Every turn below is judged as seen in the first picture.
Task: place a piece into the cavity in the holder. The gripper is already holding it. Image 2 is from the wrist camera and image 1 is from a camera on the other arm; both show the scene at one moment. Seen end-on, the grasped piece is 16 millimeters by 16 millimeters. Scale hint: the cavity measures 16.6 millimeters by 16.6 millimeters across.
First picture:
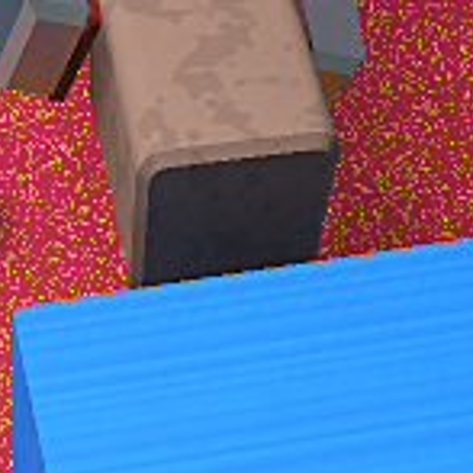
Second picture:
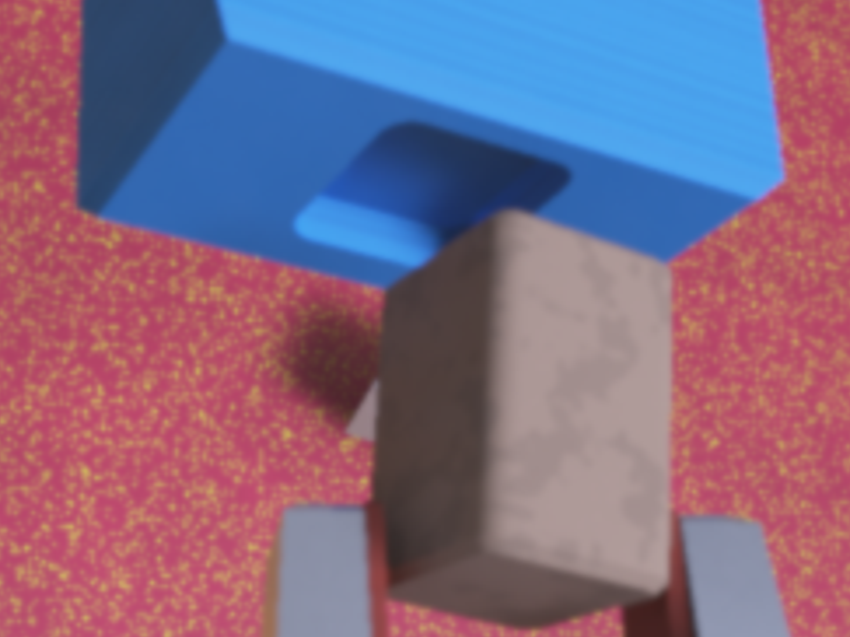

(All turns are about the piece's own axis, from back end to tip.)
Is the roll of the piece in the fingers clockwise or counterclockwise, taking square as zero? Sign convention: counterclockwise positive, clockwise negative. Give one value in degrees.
22
